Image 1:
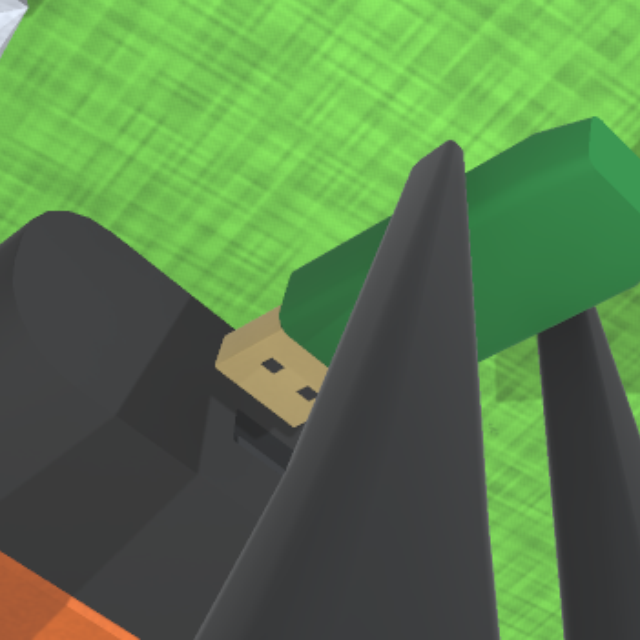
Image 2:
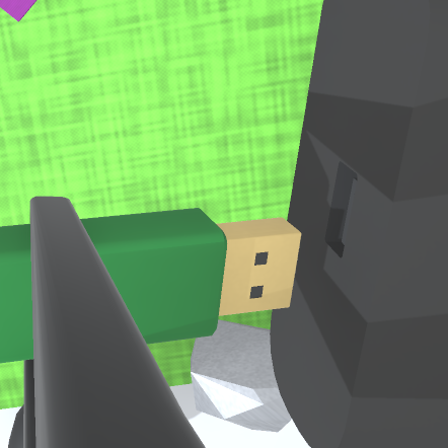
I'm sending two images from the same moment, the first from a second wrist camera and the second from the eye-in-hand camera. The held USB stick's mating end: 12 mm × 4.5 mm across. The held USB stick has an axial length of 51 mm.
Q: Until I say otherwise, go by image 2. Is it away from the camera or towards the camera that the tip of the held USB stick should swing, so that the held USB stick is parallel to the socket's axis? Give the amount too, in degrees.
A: Towards, 10°
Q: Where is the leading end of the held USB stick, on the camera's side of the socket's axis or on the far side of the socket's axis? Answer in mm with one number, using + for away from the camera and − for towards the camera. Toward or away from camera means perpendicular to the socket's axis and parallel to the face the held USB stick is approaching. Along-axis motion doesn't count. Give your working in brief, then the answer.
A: Image 2: tip at (286, 261), socket at (340, 209)
Image 1: tip at (258, 382), socket at (274, 453)
Let g be the gap along the axis, d the offset away from image 2's camera, and s the offset downward in image 2
s ≈ 7.3 mm
In image 2 it looks 7.1 mm out along the axis: 0.89 g + 0.46 d - 0.02 s = 7.1
In image 1 it looks -7.2 mm across the axis (down is positive): -0.9 d - 0.44 s = -7.2
Solving: g = 5.9 mm, d = 4.4 mm
So: 4.4
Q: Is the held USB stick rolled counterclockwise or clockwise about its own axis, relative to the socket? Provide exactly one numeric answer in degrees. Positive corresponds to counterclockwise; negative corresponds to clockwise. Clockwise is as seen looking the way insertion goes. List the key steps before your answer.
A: Across its tip, its midline runs from (281, 298) to (292, 224)
Matched to the socket, that would run from (281, 298) to (291, 223)
So it's rolled about 1° clockwise
So: -1
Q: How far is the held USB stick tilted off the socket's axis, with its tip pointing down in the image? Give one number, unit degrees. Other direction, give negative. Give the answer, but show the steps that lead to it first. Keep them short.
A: Tip at (286, 261)
30 mm back along its center line: (82, 284)
If it were straight, that would be at (72, 254)
The difference has a component of 27.7 px down in the image
At about 7.55 px/mm, that's 27.7 / 7.55 = 3.7 mm
Its back end leans asin(3.7 / 30) = 7° that way, so its tip points up in the image
So: -7
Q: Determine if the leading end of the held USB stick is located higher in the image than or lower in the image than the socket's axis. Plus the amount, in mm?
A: Lower, 7.3 mm
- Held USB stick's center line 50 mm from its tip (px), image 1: (629, 186)
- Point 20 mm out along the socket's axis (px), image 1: (411, 363)
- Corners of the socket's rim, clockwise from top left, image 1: (236, 407), (313, 465), (311, 498), (233, 439)
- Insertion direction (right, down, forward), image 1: [-0.78, 0.55, 0.31]
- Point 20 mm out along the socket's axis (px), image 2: (192, 204)
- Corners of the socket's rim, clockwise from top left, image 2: (339, 160), (358, 175), (341, 259), (324, 240)
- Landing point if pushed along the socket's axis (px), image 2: (328, 263)
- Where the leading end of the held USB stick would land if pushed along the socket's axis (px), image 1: (219, 409)
